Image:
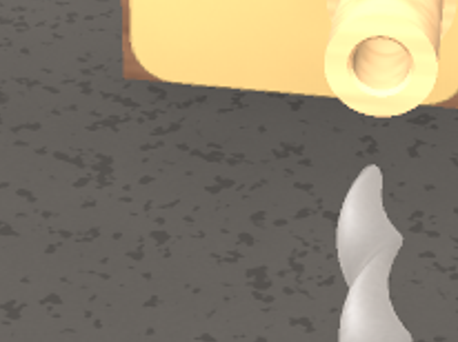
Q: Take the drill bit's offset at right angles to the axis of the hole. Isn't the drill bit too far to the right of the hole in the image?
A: Yes
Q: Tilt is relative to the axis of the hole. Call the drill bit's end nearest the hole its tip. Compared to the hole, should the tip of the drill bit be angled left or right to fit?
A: Right.
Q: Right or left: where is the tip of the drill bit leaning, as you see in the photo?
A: left
